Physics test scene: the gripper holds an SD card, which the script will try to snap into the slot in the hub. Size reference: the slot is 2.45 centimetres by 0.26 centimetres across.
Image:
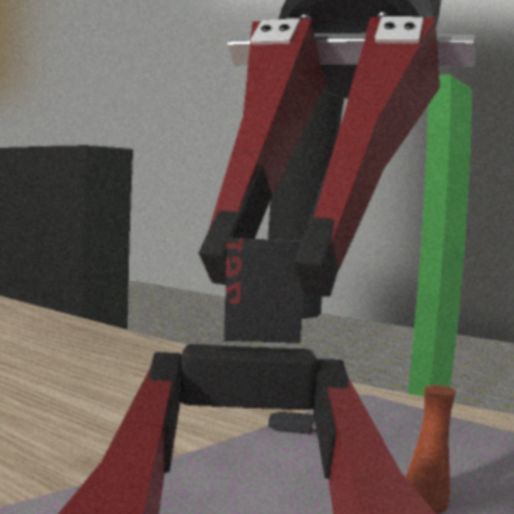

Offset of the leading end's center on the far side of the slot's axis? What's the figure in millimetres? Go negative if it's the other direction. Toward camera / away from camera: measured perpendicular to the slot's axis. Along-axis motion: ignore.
0.2
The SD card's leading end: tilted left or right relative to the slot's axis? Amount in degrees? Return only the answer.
Right, 1°
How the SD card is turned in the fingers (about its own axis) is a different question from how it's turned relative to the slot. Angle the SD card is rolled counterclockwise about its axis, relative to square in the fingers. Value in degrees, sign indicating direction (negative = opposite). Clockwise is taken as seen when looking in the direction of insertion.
24
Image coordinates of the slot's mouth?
(261, 350)
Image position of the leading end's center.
(262, 341)
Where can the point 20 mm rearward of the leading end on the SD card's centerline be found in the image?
(265, 278)
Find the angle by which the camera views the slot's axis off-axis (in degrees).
75°
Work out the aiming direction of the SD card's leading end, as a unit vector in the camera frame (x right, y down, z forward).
[-0.04, 0.99, 0.10]
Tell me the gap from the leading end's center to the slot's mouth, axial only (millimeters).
2.9 mm
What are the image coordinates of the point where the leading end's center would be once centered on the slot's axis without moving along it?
(262, 341)
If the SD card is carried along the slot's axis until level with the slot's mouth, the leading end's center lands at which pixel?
(261, 350)
